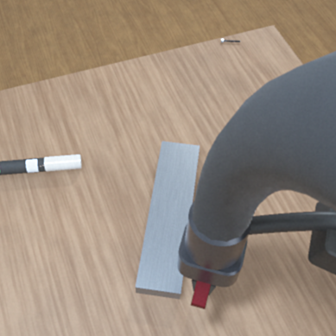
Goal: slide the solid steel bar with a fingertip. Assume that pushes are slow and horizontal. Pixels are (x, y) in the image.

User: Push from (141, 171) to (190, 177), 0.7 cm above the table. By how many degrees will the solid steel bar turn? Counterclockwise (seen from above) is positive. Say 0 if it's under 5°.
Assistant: -26

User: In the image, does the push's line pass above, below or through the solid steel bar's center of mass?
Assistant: Above it

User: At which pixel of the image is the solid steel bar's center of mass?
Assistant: (170, 213)

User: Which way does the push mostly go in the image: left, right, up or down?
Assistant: right
